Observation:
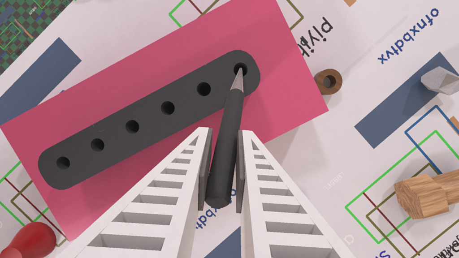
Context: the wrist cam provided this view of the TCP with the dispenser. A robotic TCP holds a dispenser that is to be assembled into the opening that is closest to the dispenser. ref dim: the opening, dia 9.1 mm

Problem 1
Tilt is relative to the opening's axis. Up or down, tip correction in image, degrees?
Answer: Down 33°
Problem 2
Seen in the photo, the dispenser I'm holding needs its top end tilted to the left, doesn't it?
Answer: No
